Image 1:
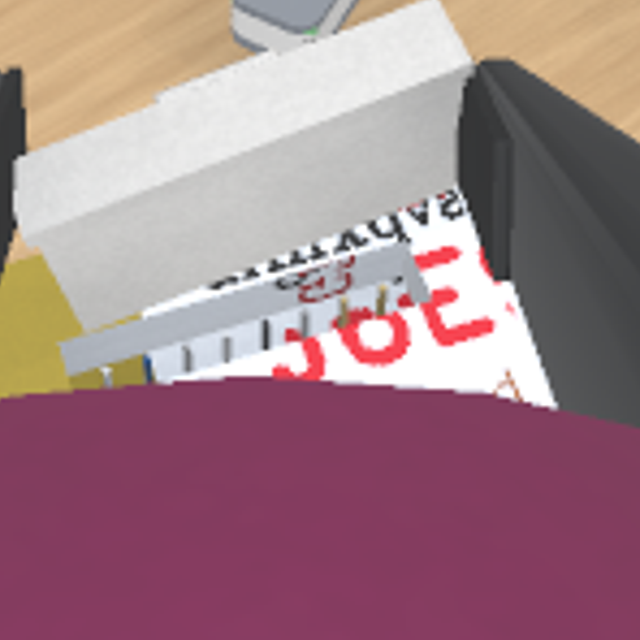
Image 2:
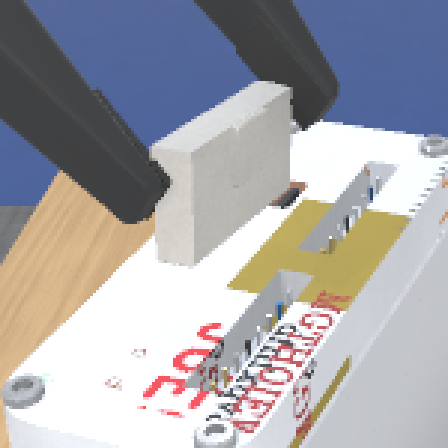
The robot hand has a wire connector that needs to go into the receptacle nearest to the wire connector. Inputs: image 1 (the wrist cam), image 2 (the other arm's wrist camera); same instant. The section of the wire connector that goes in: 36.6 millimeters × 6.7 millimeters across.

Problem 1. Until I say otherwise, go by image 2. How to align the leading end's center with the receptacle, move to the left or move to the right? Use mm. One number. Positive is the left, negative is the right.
-2.7
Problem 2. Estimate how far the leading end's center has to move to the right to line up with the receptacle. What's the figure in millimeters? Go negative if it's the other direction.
2.7
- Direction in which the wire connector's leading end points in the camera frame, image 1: [0.20, 0.60, 0.77]
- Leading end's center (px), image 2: (227, 222)
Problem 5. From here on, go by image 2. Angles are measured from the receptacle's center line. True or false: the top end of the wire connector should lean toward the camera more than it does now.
True
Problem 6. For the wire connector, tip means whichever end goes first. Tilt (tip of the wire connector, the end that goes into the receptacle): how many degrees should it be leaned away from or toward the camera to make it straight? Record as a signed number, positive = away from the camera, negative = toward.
7°
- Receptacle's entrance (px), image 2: (252, 327)
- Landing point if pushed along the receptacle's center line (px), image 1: (267, 336)
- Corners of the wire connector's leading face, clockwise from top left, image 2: (156, 261), (256, 183), (290, 188), (193, 268)
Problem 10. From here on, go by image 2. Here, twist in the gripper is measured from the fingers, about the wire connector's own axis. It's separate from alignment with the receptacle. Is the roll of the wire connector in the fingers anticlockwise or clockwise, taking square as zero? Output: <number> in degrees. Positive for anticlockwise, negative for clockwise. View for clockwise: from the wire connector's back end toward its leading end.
19
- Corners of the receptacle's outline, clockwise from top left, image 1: (58, 342), (405, 239), (433, 300), (76, 408)
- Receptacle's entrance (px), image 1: (246, 321)
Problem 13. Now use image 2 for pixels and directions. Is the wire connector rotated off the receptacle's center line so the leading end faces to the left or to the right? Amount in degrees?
Left, 4°
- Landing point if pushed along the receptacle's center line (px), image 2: (237, 329)
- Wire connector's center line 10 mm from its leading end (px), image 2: (227, 167)
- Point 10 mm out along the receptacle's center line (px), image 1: (244, 273)
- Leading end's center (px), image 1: (267, 227)
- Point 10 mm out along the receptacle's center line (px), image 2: (248, 278)
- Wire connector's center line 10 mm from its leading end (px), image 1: (251, 172)
